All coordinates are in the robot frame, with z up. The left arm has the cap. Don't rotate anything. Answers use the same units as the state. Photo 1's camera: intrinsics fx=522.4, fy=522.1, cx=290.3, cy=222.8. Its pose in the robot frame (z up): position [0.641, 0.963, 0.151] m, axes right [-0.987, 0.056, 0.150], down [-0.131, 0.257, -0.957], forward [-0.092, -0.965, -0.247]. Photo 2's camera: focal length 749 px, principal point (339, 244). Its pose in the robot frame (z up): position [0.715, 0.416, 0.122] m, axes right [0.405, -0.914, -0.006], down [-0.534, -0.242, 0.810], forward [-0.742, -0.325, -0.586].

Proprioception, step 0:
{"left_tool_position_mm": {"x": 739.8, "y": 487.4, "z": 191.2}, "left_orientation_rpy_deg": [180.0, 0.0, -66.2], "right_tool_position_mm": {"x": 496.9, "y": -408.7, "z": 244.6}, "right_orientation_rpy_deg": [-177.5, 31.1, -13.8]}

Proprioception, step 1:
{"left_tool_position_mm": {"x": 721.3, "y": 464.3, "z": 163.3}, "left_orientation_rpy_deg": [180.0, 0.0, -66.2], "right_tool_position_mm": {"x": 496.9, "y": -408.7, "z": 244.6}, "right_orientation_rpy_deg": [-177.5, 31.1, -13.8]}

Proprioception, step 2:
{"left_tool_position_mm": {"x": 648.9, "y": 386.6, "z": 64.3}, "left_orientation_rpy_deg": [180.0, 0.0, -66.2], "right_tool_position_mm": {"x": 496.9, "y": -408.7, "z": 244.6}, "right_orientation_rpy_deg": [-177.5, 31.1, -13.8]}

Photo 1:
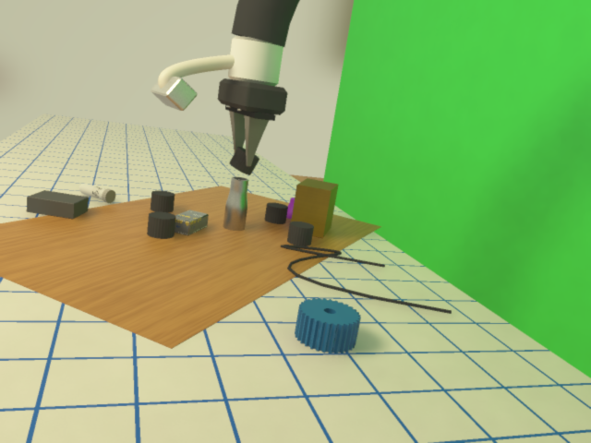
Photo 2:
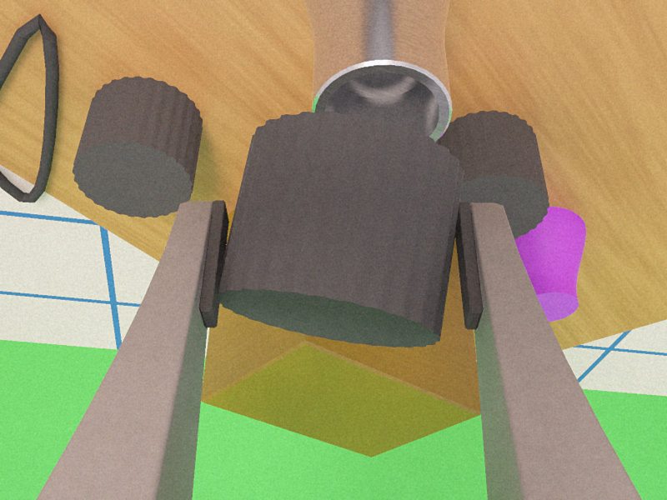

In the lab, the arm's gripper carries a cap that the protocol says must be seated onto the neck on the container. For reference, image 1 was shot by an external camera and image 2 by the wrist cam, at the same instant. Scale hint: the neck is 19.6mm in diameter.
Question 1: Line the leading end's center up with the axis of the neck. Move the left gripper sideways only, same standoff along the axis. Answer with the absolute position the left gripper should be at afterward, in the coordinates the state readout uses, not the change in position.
{"x": 647.4, "y": 382.0, "z": 64.3}
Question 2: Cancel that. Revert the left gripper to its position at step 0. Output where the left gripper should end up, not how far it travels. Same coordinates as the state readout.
{"x": 739.8, "y": 487.4, "z": 191.2}
